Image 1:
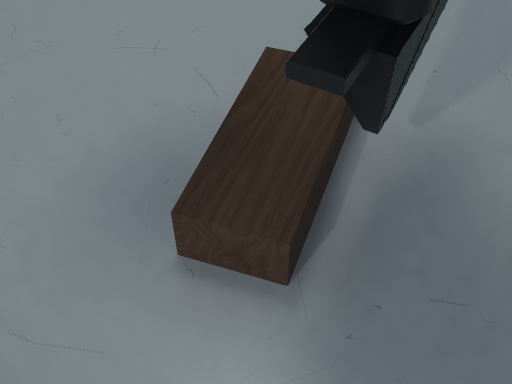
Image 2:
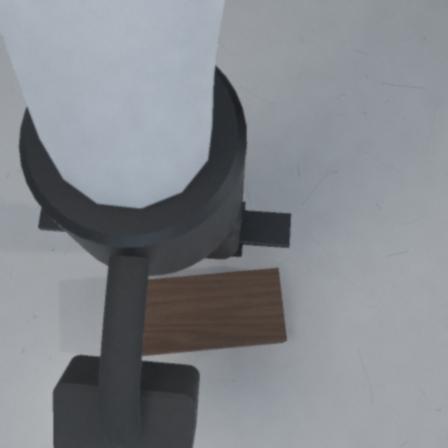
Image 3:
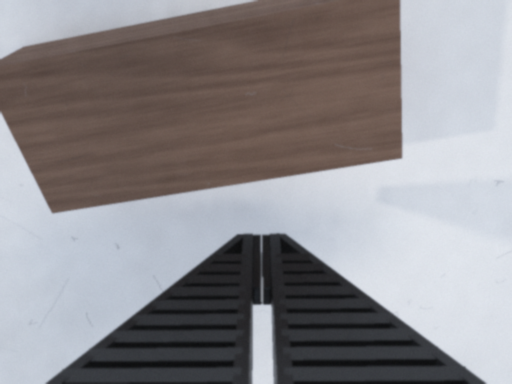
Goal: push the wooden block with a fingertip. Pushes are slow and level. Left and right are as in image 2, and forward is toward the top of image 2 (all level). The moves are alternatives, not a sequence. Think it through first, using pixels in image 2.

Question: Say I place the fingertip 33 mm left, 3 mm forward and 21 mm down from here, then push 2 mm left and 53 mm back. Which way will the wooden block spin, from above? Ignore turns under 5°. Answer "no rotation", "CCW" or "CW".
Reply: Center of mass: (197, 313)
Path: (126, 251) to (119, 335)
Looking along the push, its line passes 47 mm right of the center of mass.
Pushing on the right turns it counterclockwise.
Answer: CCW

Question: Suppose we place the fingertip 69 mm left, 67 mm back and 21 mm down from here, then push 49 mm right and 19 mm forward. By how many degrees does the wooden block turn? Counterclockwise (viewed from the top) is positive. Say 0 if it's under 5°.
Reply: Center of mass: (197, 313)
Path: (61, 365) to (144, 333)
Looking along the push, its line passes 1 mm left of the center of mass.
That leaves almost no lever to turn it.
Answer: 0
